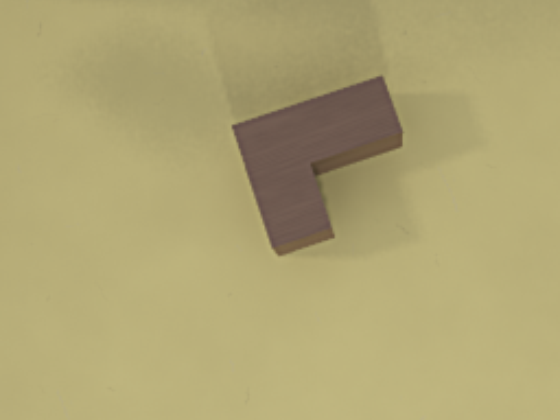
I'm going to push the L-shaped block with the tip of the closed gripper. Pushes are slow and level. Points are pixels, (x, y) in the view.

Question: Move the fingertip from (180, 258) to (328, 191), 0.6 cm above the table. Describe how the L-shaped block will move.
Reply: It slides, and turns counterclockwise by about 35° (seen from above).
